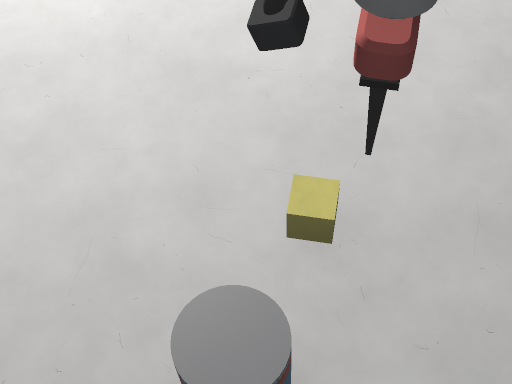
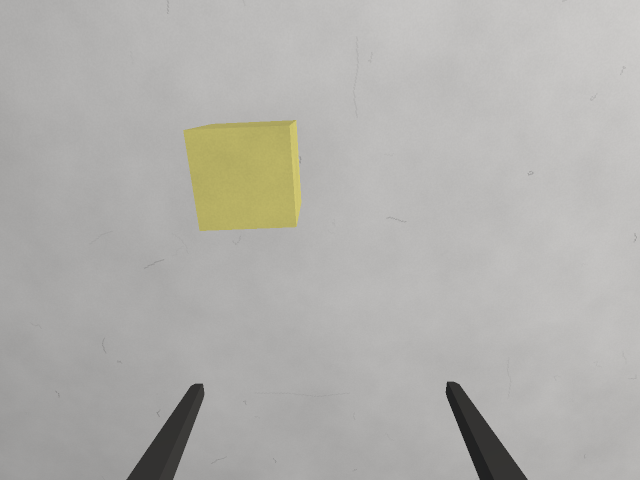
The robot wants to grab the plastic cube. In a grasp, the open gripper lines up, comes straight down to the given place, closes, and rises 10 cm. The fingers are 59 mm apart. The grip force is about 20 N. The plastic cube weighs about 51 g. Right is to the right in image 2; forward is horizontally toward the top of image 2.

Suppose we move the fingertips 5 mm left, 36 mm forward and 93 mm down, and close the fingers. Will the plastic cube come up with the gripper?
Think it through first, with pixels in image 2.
Open fingertips: [246, 172] and [380, 170]
Their height above the table: 13 mm
Way in: a finger hits the plastic cube at [234, 188].
Answer: No
